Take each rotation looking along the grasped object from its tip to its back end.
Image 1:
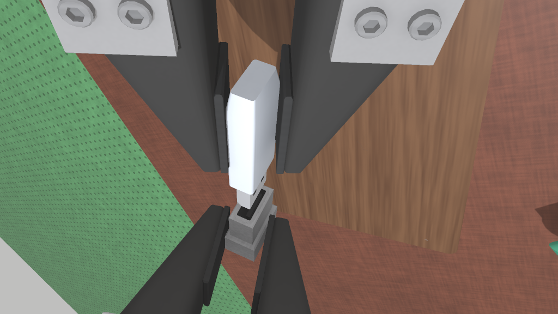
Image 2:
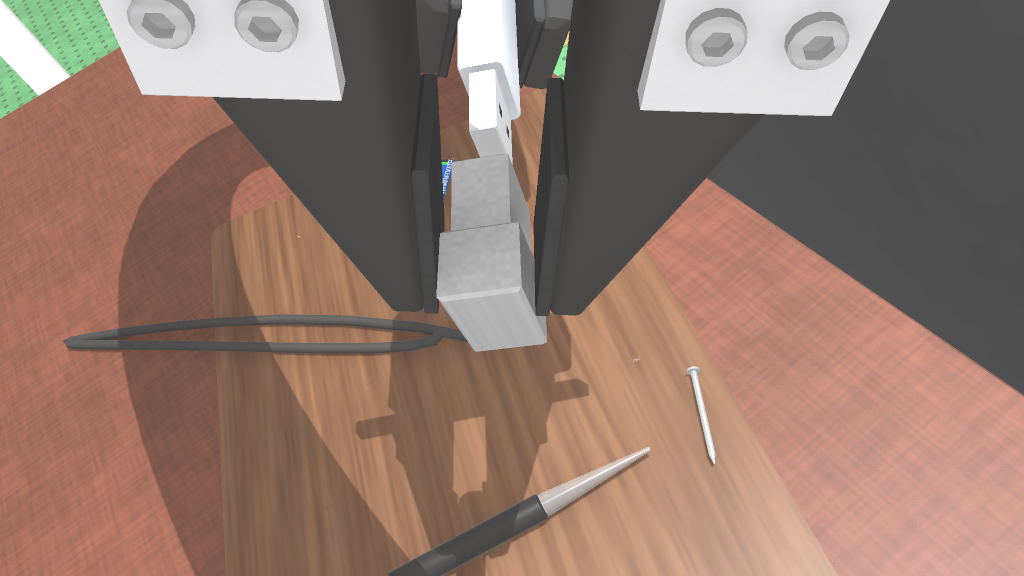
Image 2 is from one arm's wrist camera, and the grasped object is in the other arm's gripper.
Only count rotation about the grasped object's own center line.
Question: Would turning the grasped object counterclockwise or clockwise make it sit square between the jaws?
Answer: clockwise

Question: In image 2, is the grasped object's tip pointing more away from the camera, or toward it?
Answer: toward
